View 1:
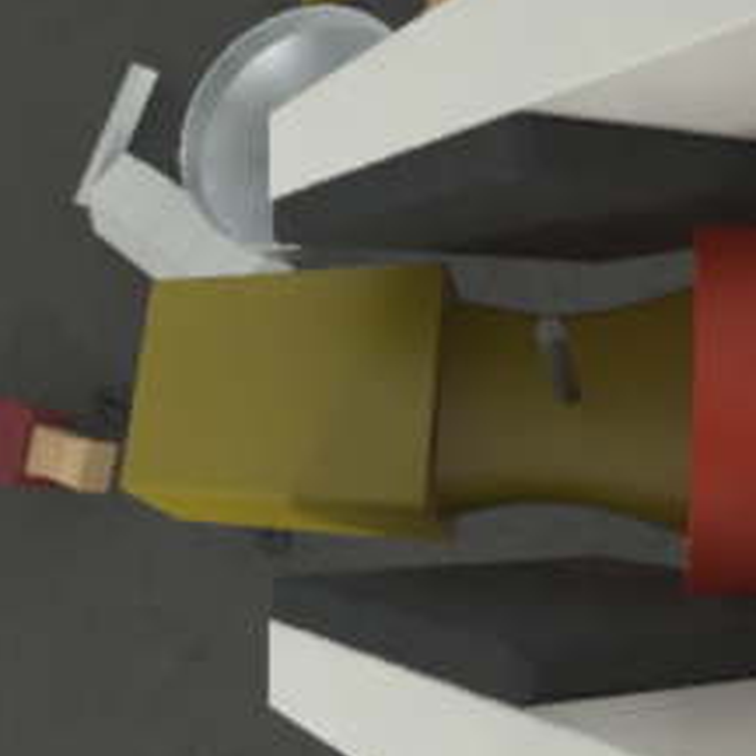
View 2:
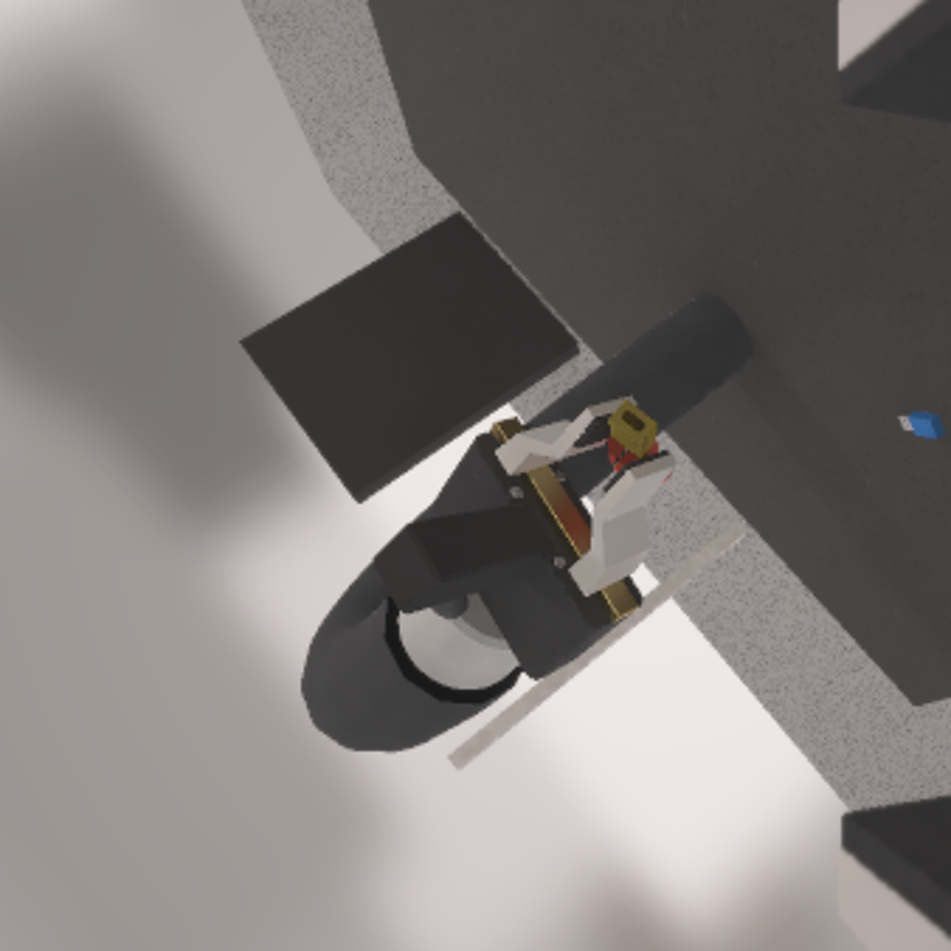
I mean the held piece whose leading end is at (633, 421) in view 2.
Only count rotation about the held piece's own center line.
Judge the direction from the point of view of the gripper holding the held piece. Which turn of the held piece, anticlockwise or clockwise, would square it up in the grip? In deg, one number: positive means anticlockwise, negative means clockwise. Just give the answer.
+18
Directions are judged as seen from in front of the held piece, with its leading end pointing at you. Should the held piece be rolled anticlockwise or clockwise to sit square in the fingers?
Clockwise
